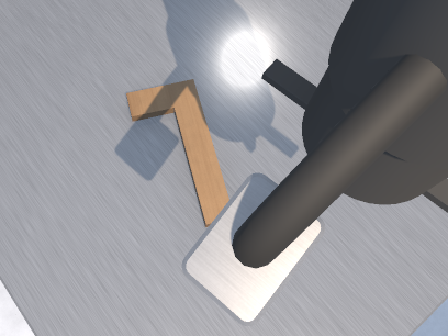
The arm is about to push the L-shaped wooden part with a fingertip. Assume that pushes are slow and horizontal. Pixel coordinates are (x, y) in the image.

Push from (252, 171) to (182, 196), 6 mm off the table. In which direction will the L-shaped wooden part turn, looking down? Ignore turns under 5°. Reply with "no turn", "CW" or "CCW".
CW
